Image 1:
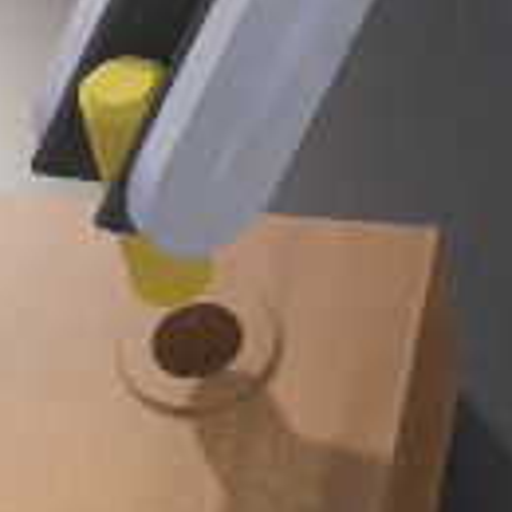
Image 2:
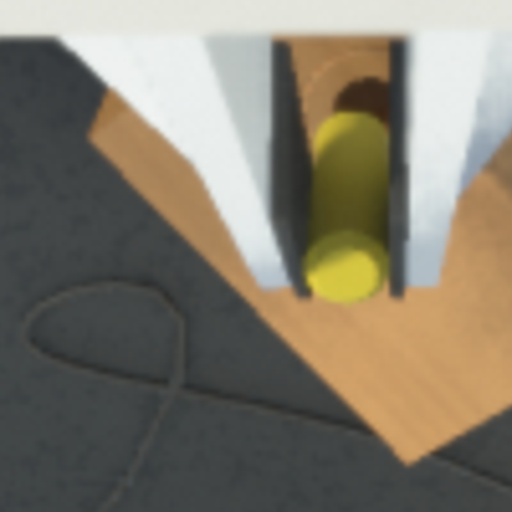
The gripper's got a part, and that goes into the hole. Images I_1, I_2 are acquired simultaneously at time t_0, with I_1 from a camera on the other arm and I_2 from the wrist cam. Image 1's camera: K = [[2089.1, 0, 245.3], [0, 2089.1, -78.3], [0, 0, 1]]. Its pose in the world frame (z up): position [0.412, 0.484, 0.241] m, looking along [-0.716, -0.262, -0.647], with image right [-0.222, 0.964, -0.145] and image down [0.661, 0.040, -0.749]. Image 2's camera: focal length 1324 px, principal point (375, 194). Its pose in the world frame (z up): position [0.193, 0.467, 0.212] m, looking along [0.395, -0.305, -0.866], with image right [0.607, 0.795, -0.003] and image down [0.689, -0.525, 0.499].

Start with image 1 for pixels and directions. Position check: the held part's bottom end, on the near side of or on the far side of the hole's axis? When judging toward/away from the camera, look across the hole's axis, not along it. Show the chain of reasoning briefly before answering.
Image 1: tip at (174, 280), hole at (197, 340)
Image 2: tip at (352, 139), hole at (370, 113)
Let g be the gap along the axis, d the offset away from image 1's camera, and s the offset to the right in image 1
s ≈ -0.9 mm
In image 1 it looks 7.6 mm out along the axis: 0.63 g + 0.78 d = 7.6
In image 2 it looks 3.8 mm out along the axis: 0.45 g - 0.39 d - 0.8 s = 3.8
Solving: g = 9.0 mm, d = 2.5 mm
So: far side

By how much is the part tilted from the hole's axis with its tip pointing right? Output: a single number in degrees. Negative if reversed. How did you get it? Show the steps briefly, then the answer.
Tip at (174, 280)
30 mm back along its center line: (130, 111)
If it were straight, that would be at (130, 111)
The difference has a component of 0.0 px left
At about 8.86 px/mm, that's 0.0 / 8.86 = 0.0 mm
Its back end leans asin(0.0 / 30) = 0° that way
So: 0
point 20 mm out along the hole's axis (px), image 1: (170, 235)
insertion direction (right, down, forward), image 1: [0.14, 0.75, 0.65]
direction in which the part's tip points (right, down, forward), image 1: [0.14, 0.75, 0.65]
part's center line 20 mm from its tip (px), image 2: (349, 210)
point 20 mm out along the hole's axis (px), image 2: (369, 178)
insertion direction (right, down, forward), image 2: [0.00, -0.50, 0.87]
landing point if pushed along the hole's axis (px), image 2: (353, 111)
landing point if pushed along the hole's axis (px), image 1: (186, 327)
